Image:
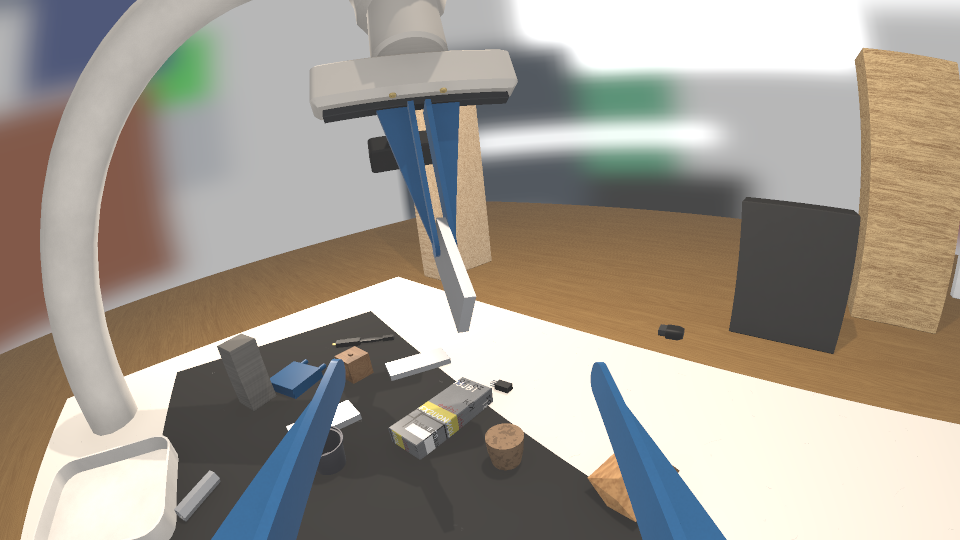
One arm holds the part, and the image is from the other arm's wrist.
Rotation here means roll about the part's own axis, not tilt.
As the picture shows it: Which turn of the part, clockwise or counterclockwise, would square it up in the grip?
counterclockwise
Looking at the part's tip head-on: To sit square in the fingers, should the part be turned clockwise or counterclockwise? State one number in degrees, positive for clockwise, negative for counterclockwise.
-7
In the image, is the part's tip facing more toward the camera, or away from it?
toward
